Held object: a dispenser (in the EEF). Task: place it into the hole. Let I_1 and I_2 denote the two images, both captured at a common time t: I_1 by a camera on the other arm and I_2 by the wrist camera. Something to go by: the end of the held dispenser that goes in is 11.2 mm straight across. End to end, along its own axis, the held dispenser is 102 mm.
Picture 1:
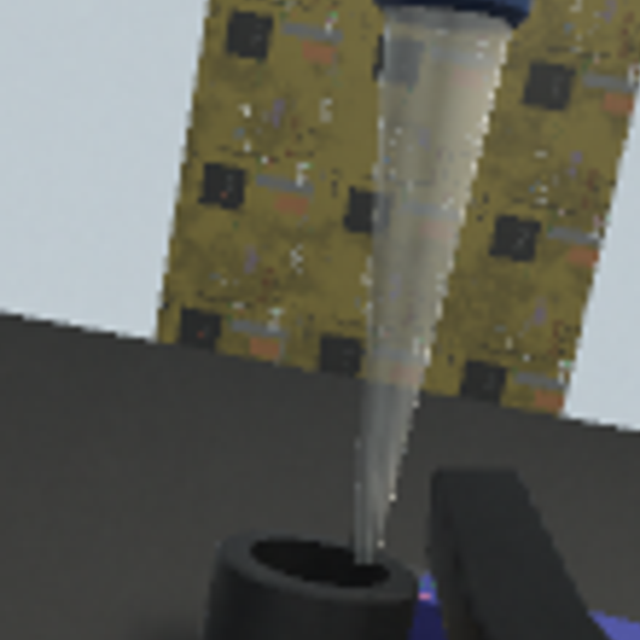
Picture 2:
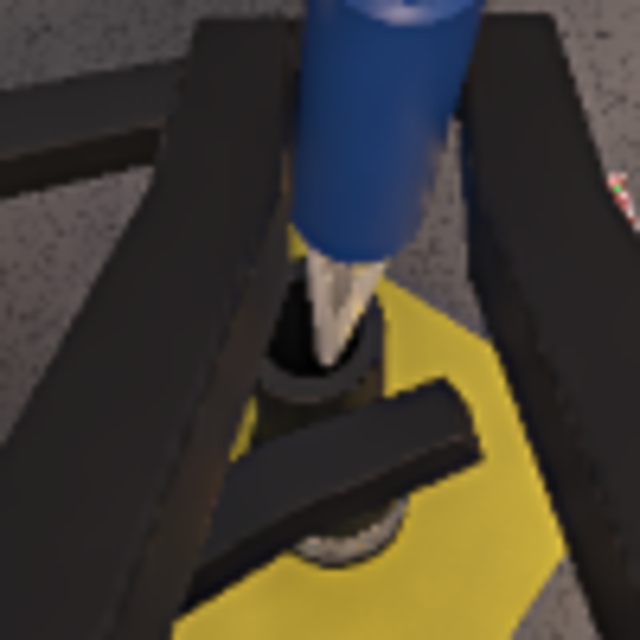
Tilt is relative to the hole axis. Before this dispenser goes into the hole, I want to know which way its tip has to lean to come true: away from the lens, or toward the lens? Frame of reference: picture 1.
Away from the lens

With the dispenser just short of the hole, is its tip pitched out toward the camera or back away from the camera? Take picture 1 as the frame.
Out toward the camera

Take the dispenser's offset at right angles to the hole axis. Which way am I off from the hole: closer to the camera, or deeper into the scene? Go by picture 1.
Deeper into the scene.

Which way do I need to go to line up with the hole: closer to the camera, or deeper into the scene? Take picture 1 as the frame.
Closer to the camera.

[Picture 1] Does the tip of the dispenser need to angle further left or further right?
Further left

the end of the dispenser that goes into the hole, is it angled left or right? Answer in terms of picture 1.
right

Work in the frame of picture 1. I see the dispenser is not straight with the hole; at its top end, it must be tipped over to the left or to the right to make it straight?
It must be tipped to the right.

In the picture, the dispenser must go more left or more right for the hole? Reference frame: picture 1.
More left

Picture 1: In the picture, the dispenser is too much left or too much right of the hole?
Too much right
